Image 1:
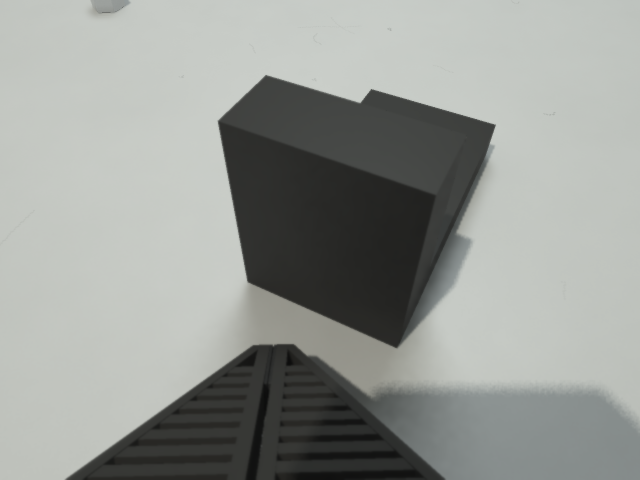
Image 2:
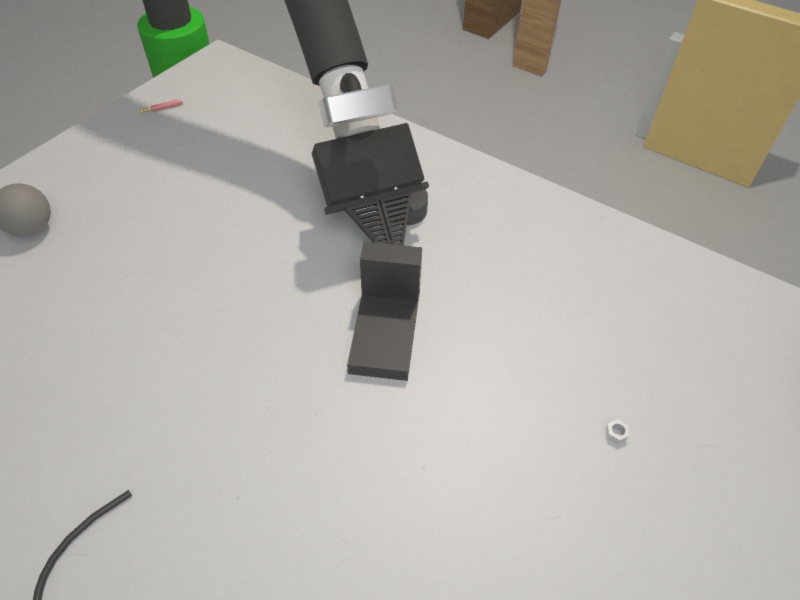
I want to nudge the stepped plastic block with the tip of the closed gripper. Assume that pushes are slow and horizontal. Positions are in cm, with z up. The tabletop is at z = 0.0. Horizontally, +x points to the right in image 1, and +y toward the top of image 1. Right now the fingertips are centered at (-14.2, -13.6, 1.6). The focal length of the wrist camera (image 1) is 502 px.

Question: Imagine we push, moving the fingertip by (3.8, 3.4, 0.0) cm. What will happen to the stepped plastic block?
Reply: It slides, and turns counterclockwise by about 25° (seen from above).

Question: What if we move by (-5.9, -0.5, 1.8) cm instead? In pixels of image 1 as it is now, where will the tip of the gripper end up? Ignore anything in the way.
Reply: (4, 340)

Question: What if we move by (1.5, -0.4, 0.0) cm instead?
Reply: (334, 372)

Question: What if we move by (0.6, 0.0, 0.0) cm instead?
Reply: (298, 358)
